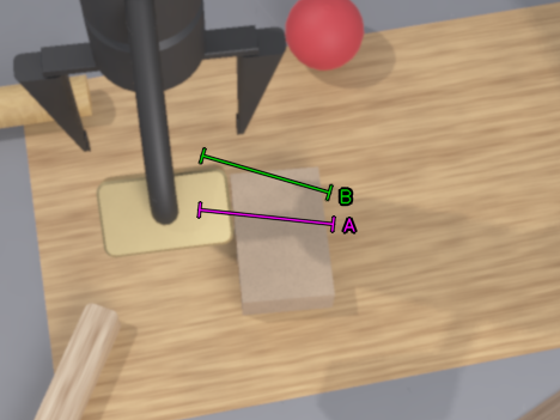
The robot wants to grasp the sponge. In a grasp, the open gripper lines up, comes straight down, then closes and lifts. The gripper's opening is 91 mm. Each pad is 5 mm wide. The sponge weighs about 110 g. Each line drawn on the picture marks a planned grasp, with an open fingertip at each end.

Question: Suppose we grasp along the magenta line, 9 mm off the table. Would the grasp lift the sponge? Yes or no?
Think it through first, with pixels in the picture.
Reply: Open fingertips: (199, 209) and (333, 224)
Way in: clear.
The fingers overlap it by 17 mm from their tips.
Width at the pads: 62 mm
Once gripped, the pads press on it about 15° from head-on.
Weight: about 110 g
Center of mass: (280, 240), 18 mm horizontally from the middle of where it's gripped
The pads can hold that.
Answer: Yes
